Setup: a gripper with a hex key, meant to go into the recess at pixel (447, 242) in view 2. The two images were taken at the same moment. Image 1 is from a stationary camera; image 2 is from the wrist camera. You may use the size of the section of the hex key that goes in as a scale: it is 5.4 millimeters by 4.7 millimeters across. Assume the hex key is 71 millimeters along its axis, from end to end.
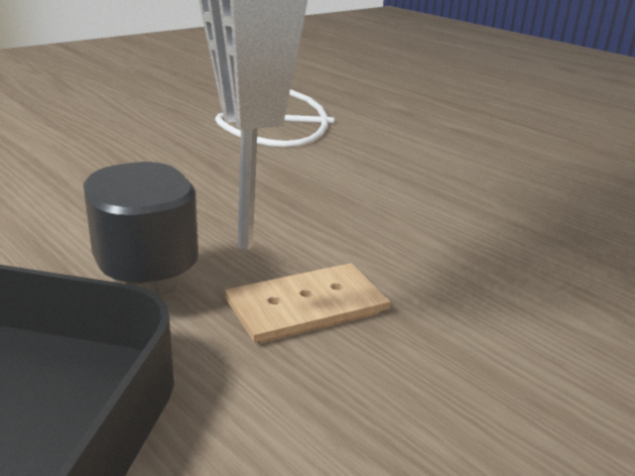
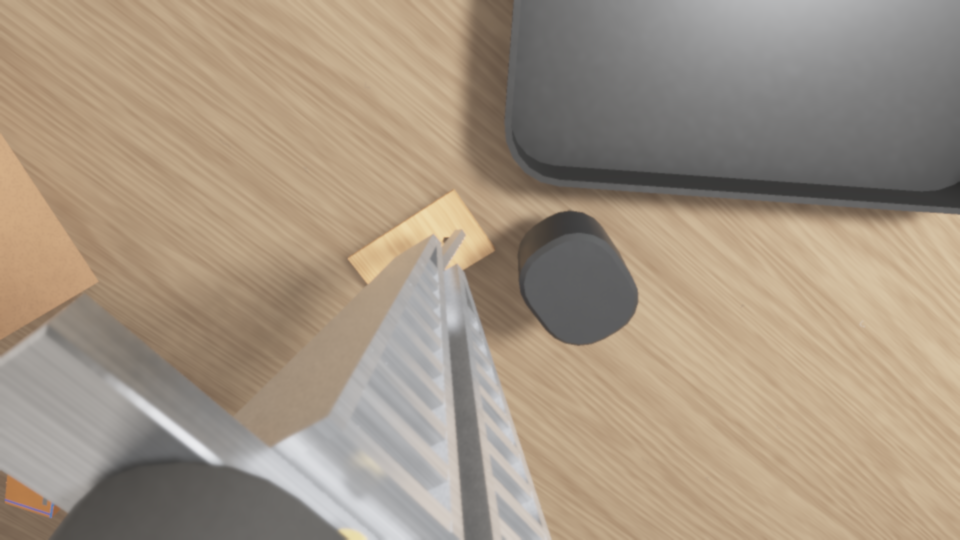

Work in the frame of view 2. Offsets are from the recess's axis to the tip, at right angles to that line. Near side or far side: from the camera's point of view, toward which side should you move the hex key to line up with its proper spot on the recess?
Far side
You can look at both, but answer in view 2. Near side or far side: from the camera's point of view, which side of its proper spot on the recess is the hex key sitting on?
Near side
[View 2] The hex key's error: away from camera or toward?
Toward the camera.
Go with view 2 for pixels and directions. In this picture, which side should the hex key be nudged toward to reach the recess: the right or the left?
It should be nudged toward the left.
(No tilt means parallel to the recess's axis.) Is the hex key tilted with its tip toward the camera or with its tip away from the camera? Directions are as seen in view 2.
It's tilted 6° with its tip away from the camera.
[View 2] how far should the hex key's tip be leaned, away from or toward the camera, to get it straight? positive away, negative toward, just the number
-6°
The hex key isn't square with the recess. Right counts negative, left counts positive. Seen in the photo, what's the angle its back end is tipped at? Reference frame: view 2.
5°
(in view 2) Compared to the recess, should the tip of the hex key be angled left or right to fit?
Left.
